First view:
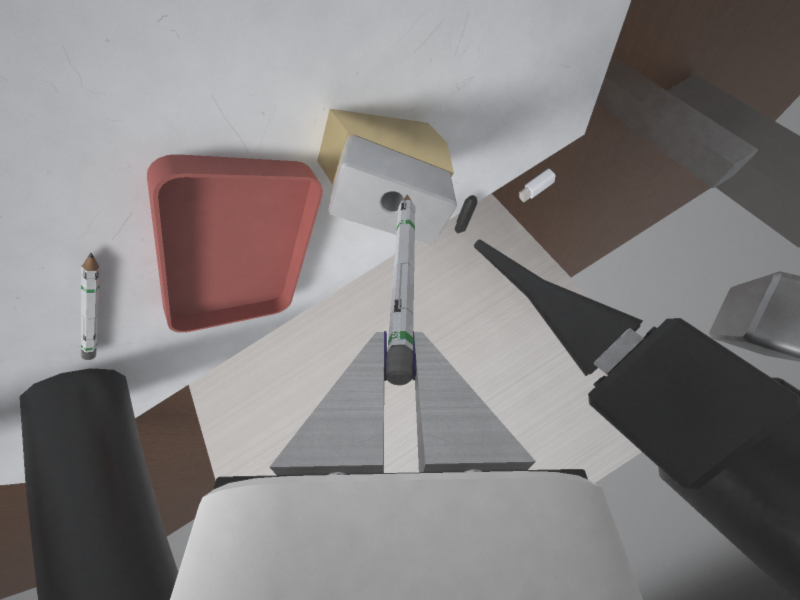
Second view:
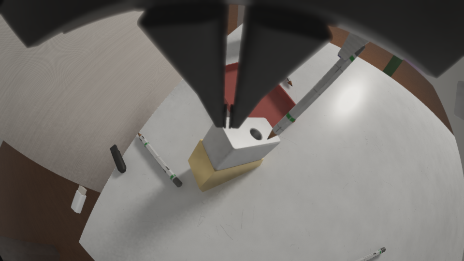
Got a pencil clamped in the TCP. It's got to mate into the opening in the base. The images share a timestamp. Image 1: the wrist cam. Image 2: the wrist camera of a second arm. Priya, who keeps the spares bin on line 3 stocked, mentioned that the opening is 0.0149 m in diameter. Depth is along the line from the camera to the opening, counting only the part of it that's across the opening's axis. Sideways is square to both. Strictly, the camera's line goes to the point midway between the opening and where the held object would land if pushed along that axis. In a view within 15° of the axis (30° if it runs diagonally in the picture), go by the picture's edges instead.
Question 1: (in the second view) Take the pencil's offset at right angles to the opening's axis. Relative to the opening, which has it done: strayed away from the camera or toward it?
toward
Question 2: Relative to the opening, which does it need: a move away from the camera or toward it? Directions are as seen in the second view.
away
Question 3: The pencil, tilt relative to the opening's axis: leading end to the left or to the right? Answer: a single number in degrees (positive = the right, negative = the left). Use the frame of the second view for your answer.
-1
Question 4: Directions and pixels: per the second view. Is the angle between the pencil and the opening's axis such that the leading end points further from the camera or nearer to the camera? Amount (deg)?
3° nearer
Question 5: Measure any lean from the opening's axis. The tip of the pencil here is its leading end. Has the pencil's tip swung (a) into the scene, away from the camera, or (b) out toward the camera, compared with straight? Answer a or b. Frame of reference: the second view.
b
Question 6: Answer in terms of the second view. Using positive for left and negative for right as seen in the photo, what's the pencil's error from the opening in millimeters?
-12 mm
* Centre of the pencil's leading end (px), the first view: [407, 195]
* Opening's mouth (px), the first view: [392, 202]
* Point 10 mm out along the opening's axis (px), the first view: [392, 211]
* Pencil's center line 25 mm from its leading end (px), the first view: [406, 219]
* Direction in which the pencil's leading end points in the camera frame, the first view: [0.04, -0.73, 0.68]
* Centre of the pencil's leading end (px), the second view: [267, 139]
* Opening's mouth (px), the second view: [256, 134]
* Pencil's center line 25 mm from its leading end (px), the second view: [284, 122]
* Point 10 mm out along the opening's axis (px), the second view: [261, 128]
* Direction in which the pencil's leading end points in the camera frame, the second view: [-0.55, 0.62, 0.56]
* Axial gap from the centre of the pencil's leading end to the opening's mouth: 11 mm
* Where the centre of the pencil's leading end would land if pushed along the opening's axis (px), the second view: [260, 145]
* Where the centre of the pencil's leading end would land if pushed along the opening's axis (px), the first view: [406, 185]
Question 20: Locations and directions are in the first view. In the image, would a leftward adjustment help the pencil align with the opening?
Yes
